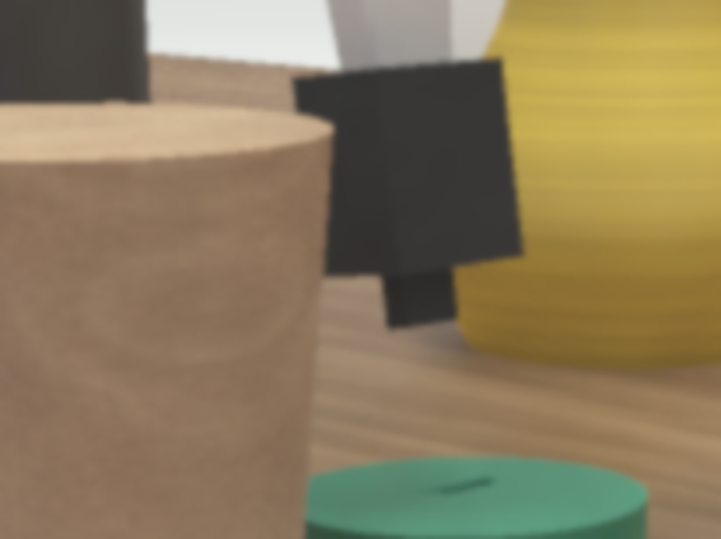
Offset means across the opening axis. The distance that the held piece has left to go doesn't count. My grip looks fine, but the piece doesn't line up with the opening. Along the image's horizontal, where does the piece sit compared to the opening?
To the left of it.
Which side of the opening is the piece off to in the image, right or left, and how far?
Left, 3.9 mm
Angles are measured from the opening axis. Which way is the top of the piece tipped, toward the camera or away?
away
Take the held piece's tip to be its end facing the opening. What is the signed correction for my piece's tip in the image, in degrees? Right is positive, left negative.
-5°
